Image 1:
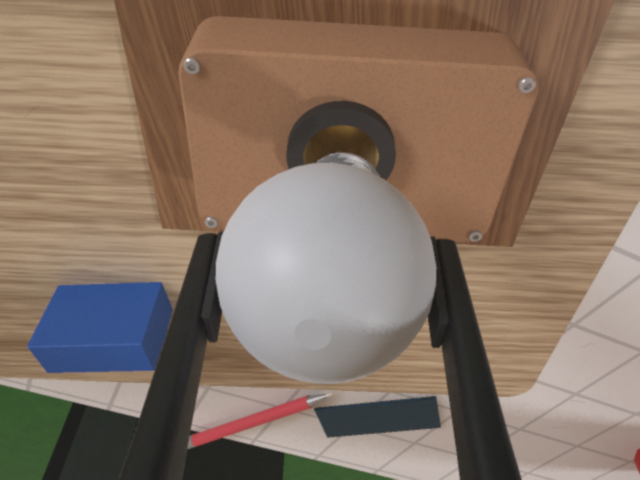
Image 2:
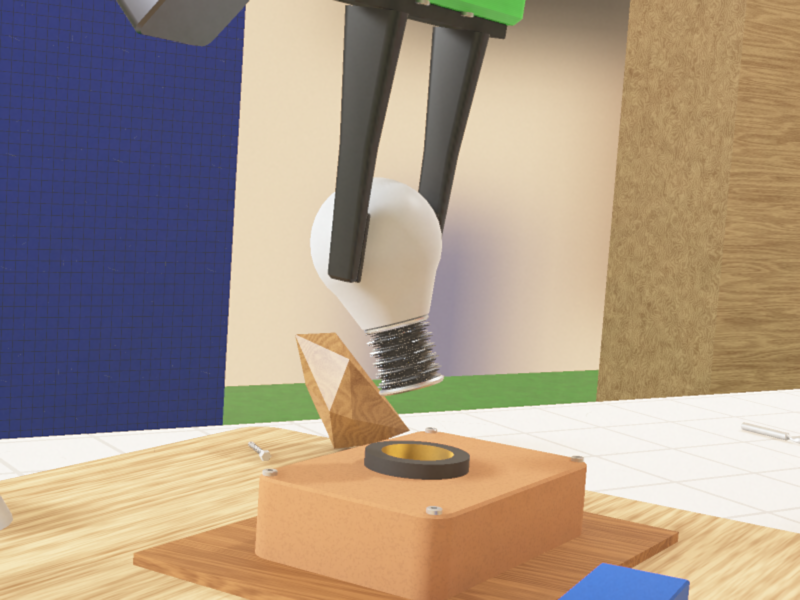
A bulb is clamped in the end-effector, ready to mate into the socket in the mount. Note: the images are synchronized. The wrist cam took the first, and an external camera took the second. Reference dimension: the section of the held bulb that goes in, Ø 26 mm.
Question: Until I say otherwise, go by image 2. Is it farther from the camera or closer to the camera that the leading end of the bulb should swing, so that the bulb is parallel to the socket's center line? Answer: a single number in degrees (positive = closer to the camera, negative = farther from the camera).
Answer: -4.1
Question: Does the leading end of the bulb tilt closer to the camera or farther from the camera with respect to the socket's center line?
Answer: closer
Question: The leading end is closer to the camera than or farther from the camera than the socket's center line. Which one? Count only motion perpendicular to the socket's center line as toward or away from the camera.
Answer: farther
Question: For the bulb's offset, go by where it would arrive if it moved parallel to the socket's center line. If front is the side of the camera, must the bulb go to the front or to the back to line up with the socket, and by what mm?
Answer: To the front, 3 mm.
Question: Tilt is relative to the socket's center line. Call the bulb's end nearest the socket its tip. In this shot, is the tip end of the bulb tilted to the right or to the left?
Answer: It's tilted to the right.
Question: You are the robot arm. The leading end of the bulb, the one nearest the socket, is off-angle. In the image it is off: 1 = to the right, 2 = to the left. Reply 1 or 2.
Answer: 1
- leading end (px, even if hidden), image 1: (343, 189)
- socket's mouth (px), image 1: (340, 158)
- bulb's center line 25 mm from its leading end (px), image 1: (336, 218)
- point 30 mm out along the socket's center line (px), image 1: (341, 211)
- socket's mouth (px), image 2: (417, 451)
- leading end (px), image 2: (412, 387)
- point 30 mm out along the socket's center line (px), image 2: (423, 373)
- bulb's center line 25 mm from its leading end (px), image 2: (396, 323)
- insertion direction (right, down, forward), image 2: [-0.07, 0.99, 0.11]
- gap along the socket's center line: 24 mm
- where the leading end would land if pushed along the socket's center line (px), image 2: (407, 449)
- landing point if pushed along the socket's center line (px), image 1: (342, 148)
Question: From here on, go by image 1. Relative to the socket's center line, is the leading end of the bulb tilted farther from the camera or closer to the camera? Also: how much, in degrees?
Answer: 18.0° farther
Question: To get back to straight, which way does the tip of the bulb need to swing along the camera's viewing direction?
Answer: Toward the camera
